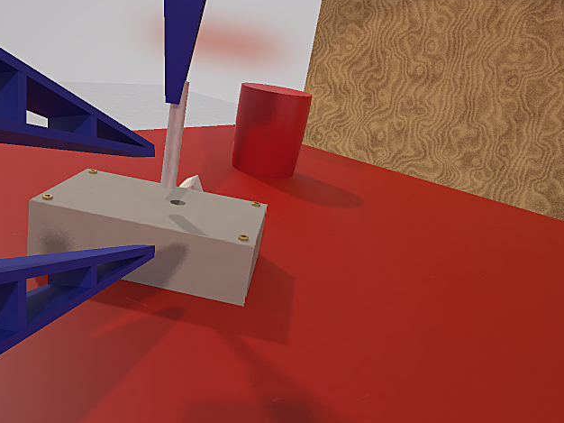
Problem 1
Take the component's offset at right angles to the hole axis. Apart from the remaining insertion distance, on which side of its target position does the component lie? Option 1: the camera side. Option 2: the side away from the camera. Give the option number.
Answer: 1
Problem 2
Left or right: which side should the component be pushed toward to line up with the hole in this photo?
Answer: right
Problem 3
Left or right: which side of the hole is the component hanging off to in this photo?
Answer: left
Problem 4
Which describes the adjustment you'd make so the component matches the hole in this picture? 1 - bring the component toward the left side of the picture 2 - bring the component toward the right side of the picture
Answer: 2
